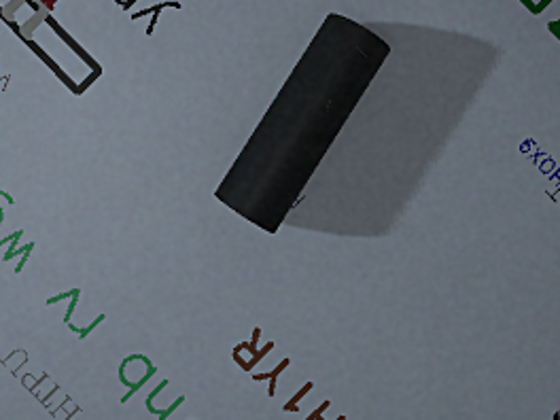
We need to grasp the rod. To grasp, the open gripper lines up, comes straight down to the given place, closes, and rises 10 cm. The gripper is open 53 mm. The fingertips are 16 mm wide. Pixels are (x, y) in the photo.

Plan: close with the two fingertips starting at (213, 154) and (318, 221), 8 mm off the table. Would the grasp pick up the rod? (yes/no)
yes
